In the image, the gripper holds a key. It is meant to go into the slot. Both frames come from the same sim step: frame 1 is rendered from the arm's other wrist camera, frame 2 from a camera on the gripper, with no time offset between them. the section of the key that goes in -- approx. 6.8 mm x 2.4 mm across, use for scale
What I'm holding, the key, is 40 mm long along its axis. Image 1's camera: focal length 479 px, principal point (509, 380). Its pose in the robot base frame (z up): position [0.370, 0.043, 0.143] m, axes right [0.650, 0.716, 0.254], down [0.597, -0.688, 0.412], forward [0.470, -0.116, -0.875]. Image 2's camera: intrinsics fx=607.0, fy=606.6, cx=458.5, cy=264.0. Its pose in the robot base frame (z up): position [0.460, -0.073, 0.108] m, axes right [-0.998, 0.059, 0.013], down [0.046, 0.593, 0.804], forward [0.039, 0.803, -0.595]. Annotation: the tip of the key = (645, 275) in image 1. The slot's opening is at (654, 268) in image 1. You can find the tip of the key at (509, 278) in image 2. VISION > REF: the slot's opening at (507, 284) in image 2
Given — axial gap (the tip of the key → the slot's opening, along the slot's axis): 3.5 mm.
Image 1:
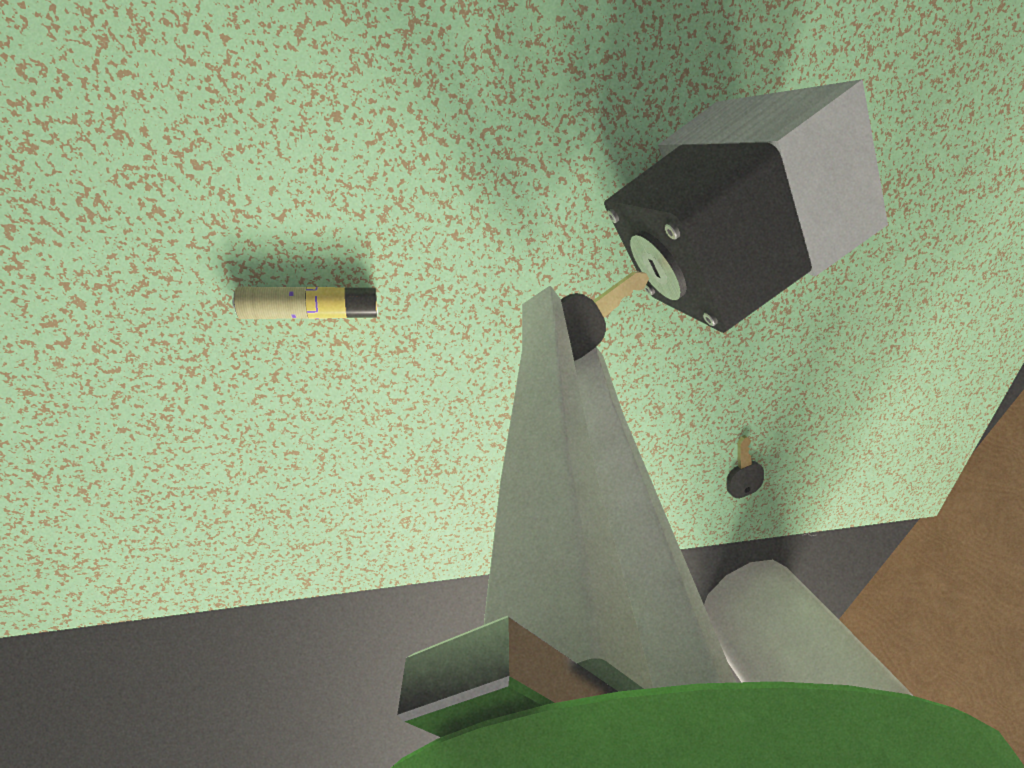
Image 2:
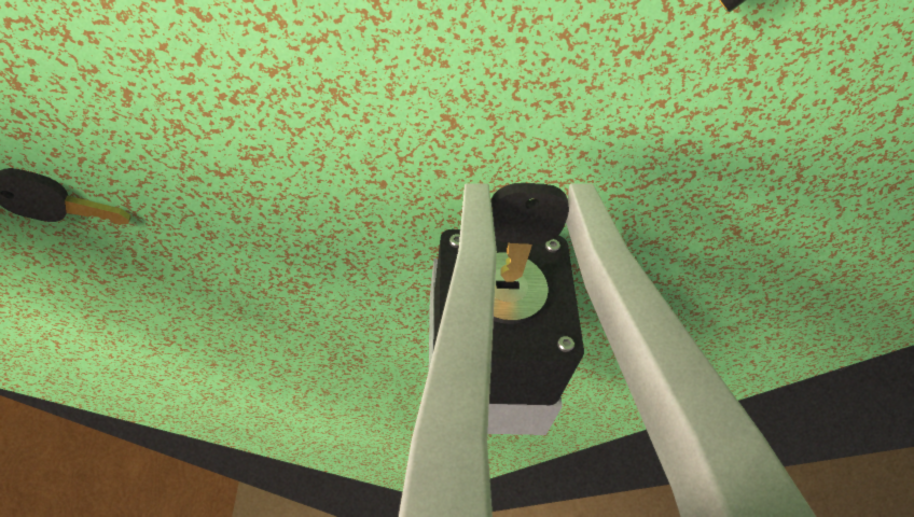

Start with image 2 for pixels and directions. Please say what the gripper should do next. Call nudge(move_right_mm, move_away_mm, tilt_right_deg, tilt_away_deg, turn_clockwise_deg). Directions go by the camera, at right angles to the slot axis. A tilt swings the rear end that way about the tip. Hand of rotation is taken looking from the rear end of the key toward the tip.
nudge(0.1, 0.0, 0, 0, 0)
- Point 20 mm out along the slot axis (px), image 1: (605, 304)
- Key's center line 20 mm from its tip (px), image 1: (596, 310)
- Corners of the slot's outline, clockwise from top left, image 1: (647, 258), (652, 260), (661, 278), (656, 276)
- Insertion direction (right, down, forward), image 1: [0.81, -0.59, -0.04]
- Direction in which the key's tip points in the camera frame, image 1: [0.81, -0.59, -0.04]
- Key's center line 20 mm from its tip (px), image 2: (520, 237)
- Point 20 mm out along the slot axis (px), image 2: (519, 245)
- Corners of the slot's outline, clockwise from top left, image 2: (495, 280), (519, 281), (519, 289), (496, 288)
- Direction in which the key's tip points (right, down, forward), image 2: [-0.10, 0.59, 0.80]
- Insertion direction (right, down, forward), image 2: [-0.10, 0.59, 0.80]
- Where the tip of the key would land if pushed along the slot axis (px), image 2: (507, 284)
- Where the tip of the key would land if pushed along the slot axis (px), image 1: (654, 268)
